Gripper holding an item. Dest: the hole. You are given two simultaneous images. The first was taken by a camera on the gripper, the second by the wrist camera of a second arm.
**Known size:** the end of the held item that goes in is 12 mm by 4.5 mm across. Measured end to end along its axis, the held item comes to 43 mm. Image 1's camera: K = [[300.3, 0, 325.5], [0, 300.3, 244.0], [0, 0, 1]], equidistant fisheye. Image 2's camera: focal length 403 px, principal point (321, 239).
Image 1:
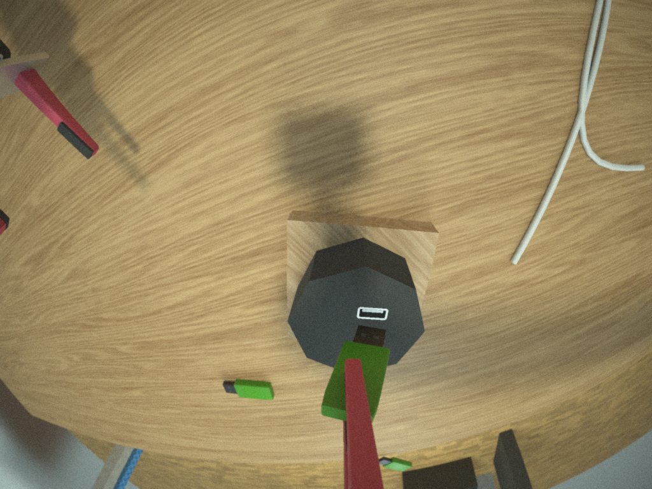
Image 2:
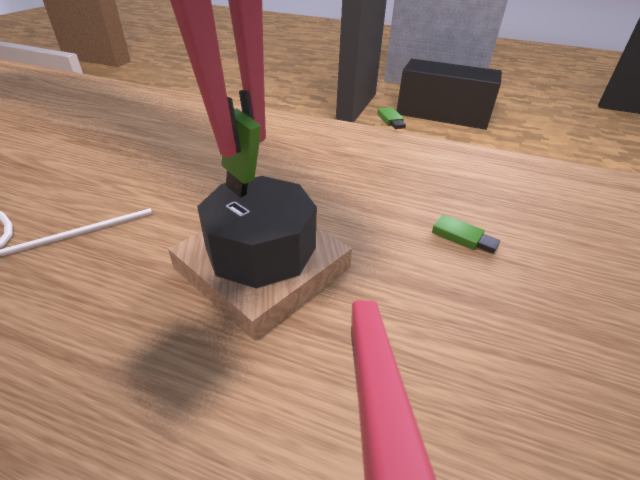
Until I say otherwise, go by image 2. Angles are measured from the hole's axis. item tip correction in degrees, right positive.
10
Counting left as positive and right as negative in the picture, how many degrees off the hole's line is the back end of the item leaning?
-10°
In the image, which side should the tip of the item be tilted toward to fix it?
Right
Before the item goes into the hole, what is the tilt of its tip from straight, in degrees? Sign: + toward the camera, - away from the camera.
-9°
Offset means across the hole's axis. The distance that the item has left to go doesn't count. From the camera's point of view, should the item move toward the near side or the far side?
Toward the far side.
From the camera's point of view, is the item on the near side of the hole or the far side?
The near side.
